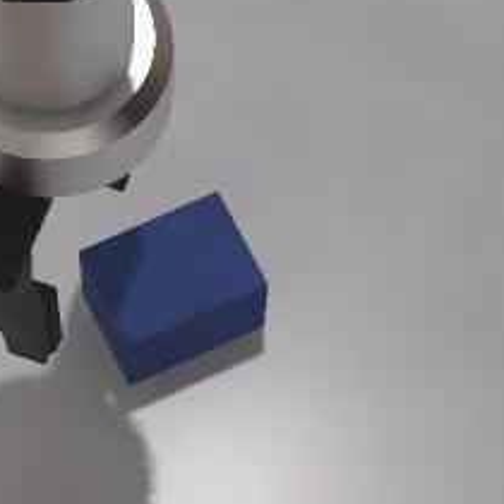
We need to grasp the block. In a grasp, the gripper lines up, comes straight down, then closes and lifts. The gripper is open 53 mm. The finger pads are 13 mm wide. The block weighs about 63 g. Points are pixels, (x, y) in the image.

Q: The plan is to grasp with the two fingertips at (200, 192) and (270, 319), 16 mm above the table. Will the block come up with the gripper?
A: Yes
